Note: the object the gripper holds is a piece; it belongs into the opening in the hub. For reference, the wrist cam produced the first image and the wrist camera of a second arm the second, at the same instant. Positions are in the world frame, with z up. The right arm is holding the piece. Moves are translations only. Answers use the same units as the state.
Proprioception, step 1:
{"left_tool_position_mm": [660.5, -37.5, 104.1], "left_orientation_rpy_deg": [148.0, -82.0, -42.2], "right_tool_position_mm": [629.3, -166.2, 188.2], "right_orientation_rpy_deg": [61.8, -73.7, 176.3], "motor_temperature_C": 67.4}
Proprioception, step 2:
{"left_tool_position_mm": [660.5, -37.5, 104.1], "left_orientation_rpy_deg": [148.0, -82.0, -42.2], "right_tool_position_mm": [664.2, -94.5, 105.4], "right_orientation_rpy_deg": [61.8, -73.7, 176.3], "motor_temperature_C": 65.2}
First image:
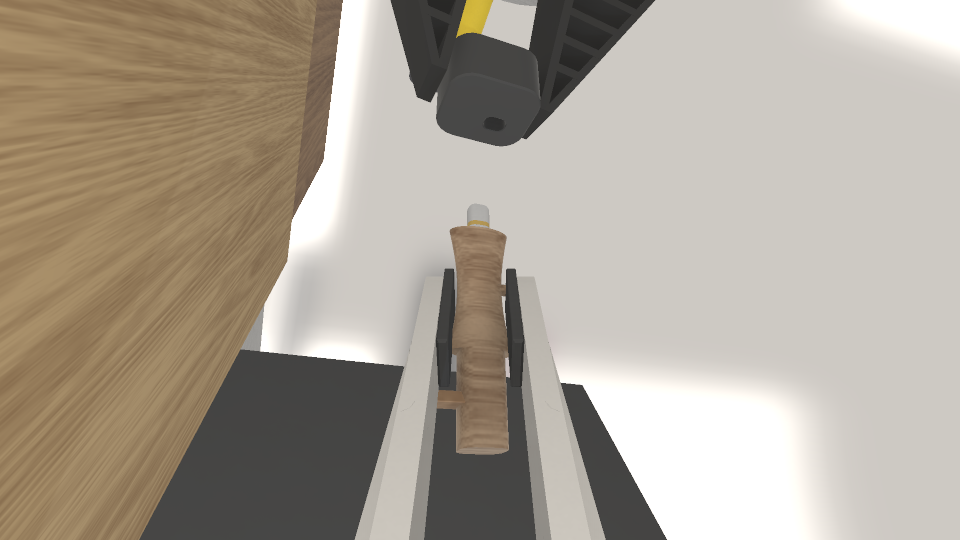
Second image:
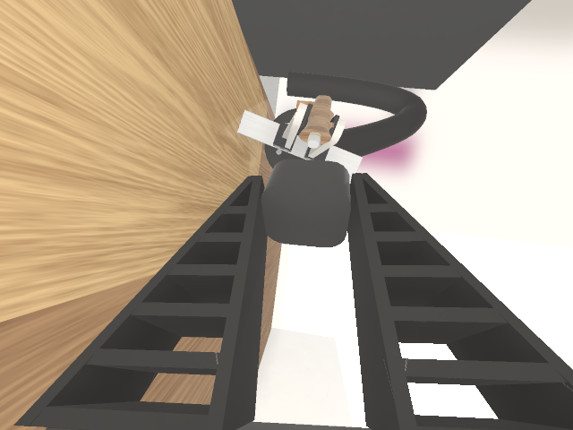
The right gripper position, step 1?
[629.3, -166.2, 188.2]

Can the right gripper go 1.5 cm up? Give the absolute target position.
[664.2, -94.5, 120.4]
